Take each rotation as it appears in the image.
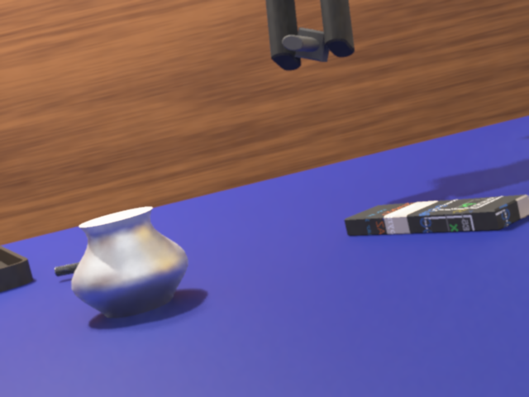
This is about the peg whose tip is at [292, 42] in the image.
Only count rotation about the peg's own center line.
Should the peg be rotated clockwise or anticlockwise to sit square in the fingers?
anticlockwise
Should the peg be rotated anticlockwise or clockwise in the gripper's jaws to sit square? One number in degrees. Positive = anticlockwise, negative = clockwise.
24
